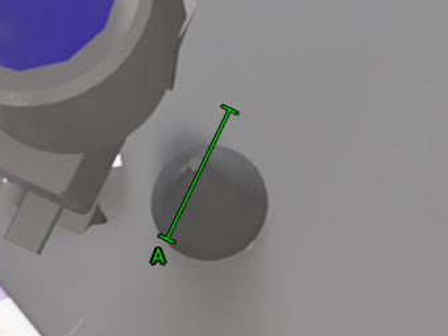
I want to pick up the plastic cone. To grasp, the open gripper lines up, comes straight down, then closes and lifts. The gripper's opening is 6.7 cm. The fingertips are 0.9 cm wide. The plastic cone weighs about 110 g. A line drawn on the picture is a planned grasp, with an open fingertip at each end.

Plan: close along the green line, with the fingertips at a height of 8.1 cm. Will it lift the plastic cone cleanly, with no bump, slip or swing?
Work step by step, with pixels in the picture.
Open fingertips: (166, 239) and (229, 109)
Way in: clear.
The fingers overlap it by 2.3 cm from their tips.
Width at the pads: 1.8 cm
Once gripped, the pads press on it about 15° from head-on.
Weight: about 110 g
Center of mass: (206, 193), 0.1 cm horizontally from the middle of where it's gripped
The pads can hold that.
Answer: Yes
